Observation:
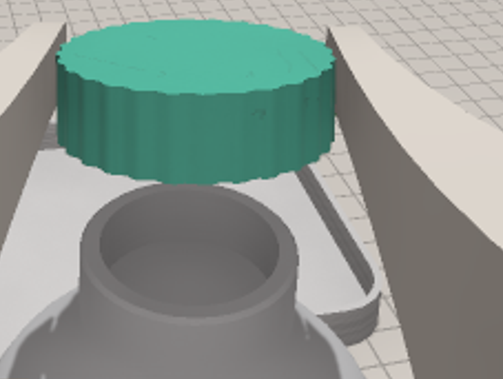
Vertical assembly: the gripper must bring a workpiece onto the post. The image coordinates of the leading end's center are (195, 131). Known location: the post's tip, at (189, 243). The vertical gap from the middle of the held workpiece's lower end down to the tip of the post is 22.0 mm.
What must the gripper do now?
Swing the workpiece's top 2 deg right and 12 deg toward the camera, pivoting on its leading end. Shift the workpiece 0.0012 m away from the camera. Then slide it straight on.
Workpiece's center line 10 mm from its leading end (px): (195, 69)
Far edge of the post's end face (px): (192, 181)
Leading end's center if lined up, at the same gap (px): (194, 127)
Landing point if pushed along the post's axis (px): (189, 247)
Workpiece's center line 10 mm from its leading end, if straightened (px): (197, 74)
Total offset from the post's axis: 0.0012 m
